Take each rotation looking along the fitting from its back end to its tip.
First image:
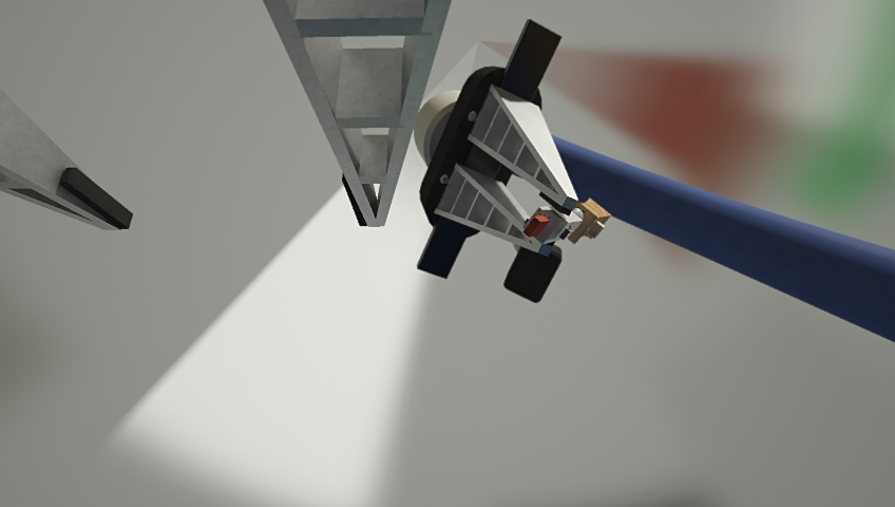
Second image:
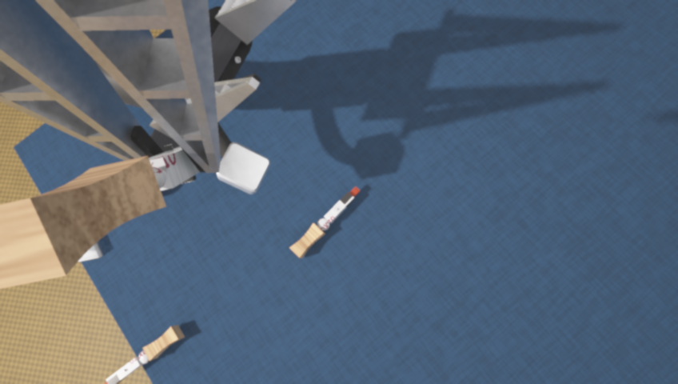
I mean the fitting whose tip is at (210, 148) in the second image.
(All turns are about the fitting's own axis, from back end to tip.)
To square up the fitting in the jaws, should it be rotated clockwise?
Yes
